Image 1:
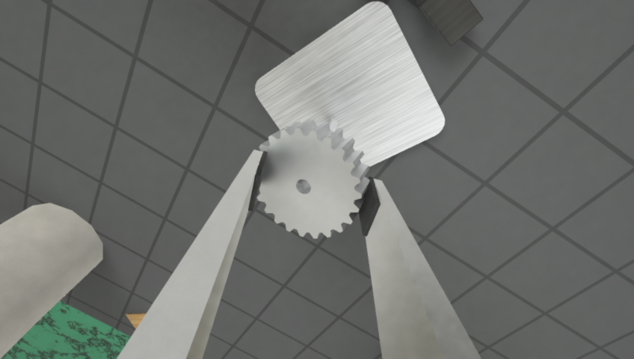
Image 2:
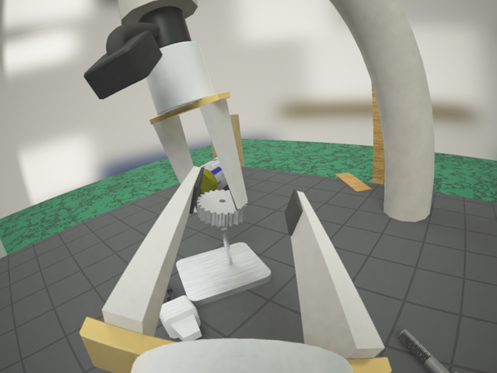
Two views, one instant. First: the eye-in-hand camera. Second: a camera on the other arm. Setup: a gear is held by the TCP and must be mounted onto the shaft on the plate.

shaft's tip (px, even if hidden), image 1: (320, 152)
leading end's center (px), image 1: (316, 174)
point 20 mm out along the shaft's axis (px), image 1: (313, 171)
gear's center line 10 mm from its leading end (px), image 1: (307, 182)
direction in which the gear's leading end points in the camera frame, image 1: [0.37, -0.38, 0.85]
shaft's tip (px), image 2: (224, 228)
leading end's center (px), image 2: (221, 213)
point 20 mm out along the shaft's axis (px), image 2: (221, 211)
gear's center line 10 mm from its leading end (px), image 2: (222, 205)
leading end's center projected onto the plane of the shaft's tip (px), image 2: (224, 227)
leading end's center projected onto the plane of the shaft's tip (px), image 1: (322, 158)
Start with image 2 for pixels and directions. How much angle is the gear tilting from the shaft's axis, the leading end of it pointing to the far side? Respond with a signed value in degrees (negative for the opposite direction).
8.7
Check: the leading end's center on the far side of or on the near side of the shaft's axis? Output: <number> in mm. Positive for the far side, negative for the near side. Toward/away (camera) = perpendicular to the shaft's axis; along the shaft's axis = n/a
3
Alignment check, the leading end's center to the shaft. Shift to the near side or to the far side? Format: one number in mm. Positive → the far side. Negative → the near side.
-3
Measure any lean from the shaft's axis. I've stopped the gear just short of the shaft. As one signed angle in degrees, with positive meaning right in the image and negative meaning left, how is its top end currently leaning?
9.4°
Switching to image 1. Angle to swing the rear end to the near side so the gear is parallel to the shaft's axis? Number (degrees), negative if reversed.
-1.2
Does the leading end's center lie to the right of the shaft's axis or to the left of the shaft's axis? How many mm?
2 mm right
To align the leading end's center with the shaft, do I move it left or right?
left
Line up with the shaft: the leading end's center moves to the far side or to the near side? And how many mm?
3 mm to the near side
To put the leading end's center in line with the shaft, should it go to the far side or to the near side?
near side
